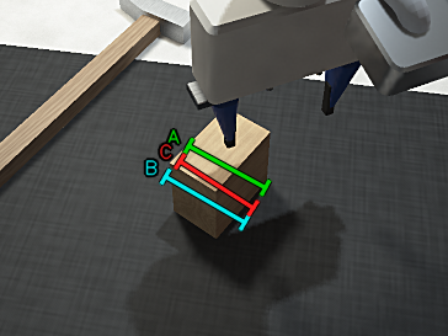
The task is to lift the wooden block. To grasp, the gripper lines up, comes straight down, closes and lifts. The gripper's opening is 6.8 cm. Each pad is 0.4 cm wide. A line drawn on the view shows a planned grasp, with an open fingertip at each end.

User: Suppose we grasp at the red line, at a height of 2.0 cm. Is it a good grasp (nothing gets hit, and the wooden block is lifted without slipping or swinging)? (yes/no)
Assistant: yes
